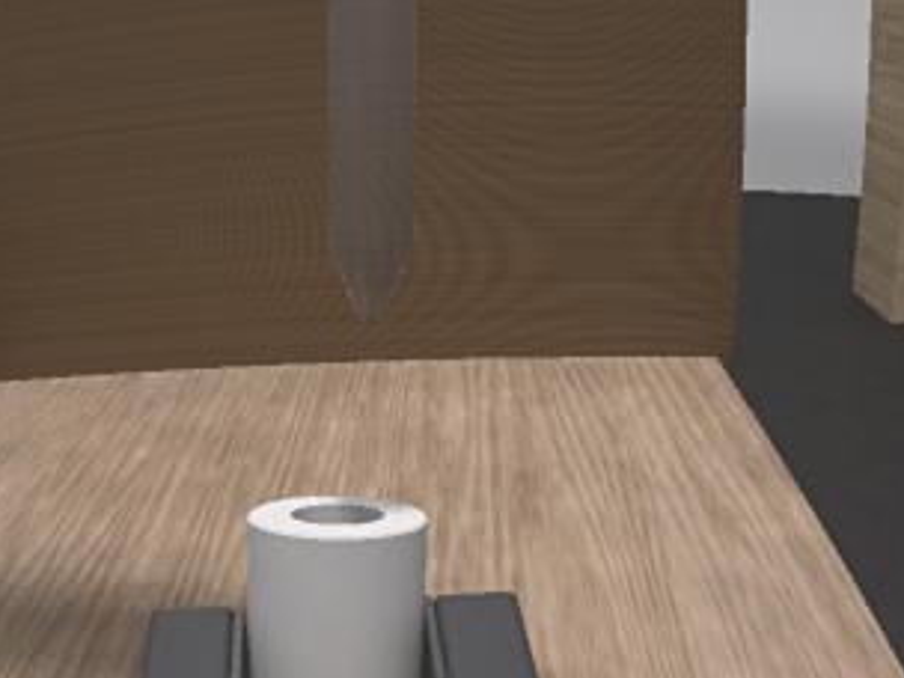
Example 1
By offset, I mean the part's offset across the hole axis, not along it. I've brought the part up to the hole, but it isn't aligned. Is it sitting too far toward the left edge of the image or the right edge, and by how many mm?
The right edge, 3.8 mm
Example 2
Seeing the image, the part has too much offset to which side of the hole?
The right
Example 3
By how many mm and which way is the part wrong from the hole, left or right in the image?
3.8 mm right
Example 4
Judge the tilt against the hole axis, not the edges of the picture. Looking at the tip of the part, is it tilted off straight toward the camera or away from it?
Away
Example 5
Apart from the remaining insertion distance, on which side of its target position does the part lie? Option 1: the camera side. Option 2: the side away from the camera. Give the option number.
1
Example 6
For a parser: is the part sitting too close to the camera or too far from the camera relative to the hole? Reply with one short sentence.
It is too close to the camera.
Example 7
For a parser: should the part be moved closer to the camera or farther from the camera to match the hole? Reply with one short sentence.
It should be moved farther from the camera.
